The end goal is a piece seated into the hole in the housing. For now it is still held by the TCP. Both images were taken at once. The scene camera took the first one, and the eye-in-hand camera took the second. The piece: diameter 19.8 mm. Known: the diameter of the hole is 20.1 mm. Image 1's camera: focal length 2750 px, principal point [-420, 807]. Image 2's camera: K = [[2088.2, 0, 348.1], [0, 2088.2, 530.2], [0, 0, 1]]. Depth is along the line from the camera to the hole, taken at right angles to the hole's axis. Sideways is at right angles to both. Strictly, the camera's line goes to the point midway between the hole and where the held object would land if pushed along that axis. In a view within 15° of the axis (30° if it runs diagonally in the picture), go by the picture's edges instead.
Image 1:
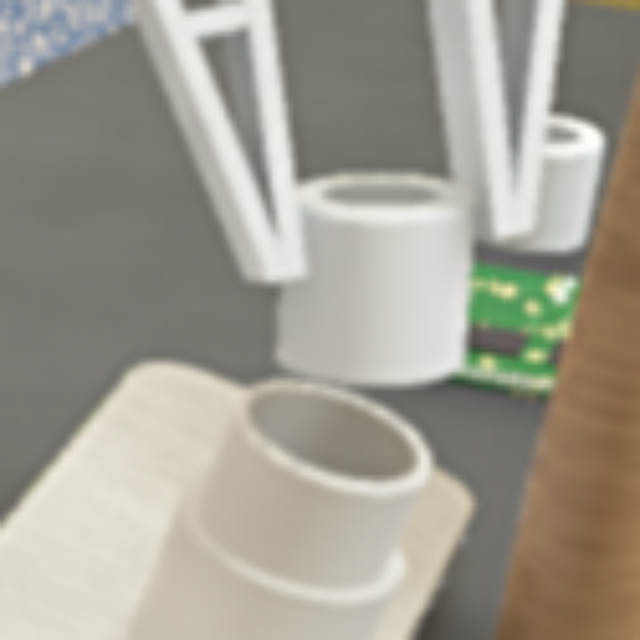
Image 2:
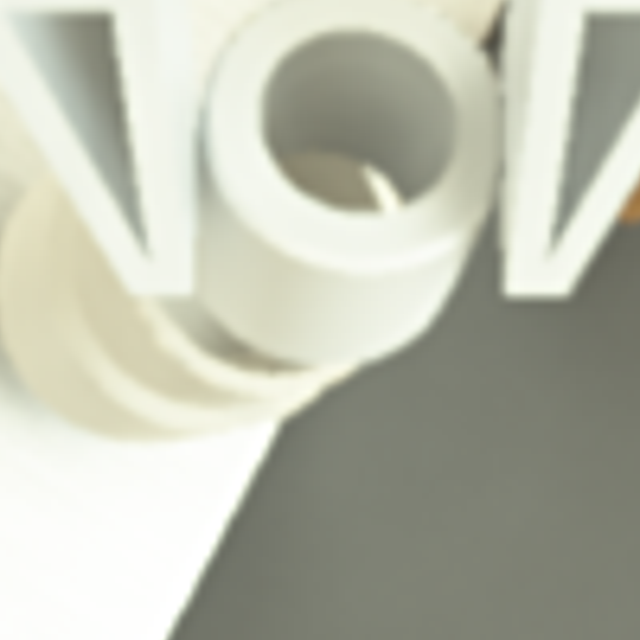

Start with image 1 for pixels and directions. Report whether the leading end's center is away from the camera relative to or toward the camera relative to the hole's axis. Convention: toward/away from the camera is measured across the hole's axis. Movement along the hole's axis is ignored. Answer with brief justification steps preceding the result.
Image 1: leading end at [369, 358], hole at [333, 433]
Image 2: leading end at [319, 234], hole at [269, 243]
Let g be the gap along the axis, d the offset away from image 1's camera, and s the offset to the right in image 1
s ≈ 0.3 mm
In image 1 it looks 9.0 mm out along the axis: 0.9 g + 0.43 d = 9.0
In image 2 it looks 0.8 mm across the axis (down is positive): -0.65 d + 0.76 s = 0.8
Solving: g = 10.4 mm, d = -0.9 mm
So: toward

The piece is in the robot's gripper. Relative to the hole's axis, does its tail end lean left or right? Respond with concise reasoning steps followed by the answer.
Leading end at [369, 358]
10 mm back along its center line: [375, 270]
If it were straight, that would be at [403, 279]
The difference has a component of 29.3 px left
At about 9.33 px/mm, that's 29.3 / 9.33 = 3.1 mm
Its tail end leans asin(3.1 / 10) = 18° that way, so its leading end points right
So: left

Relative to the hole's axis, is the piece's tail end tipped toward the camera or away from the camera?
away

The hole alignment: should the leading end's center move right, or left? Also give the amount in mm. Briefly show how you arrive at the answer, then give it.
Leading end at [369, 358], hole at [333, 433]
Gap along the axis ≈ 10.3 mm
Pushed straight in, it lands at [335, 437]
Its miss has a component of 3.0 px right
Scale that way ≈ 8.98 px/mm
Offset = 3.0 / 8.98 = 0.3 mm
So: left, 0.3 mm

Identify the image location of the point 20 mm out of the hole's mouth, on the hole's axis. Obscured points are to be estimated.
[400, 278]

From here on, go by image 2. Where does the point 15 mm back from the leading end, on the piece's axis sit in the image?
[351, 143]

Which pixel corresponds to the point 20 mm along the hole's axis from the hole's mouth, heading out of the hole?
[374, 199]

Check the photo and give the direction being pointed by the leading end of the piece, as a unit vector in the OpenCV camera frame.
[-0.15, 0.25, 0.96]

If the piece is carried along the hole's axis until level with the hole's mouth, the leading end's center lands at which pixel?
[268, 254]
